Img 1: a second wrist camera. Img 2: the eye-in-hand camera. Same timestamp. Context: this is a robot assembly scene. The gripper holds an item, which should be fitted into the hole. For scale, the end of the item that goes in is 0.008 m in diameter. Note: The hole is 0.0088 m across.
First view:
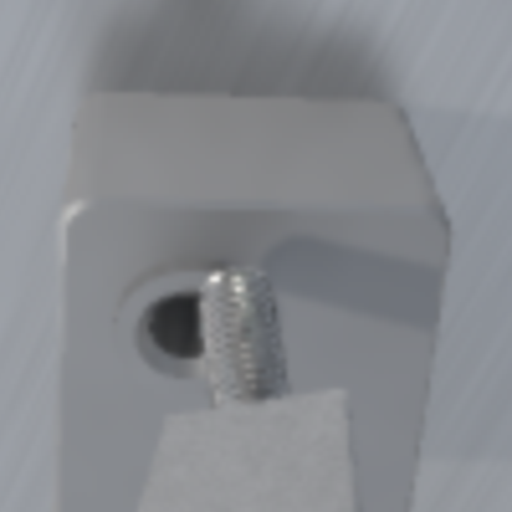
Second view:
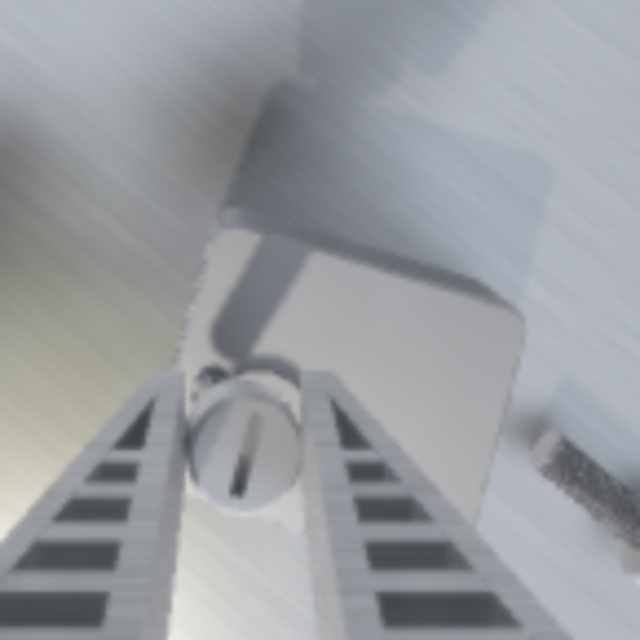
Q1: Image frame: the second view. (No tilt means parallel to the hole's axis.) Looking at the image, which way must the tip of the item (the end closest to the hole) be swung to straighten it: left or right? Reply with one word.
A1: right
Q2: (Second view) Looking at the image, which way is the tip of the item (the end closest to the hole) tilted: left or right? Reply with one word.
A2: left
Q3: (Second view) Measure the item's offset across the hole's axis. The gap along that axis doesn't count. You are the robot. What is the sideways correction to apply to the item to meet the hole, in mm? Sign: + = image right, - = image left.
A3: +7.1 mm
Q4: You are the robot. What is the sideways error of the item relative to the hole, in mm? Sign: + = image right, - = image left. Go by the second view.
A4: -7.1 mm
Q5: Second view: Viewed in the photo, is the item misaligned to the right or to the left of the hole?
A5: Left
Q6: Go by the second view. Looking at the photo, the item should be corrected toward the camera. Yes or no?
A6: No
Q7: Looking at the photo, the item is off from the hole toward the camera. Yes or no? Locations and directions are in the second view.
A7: Yes
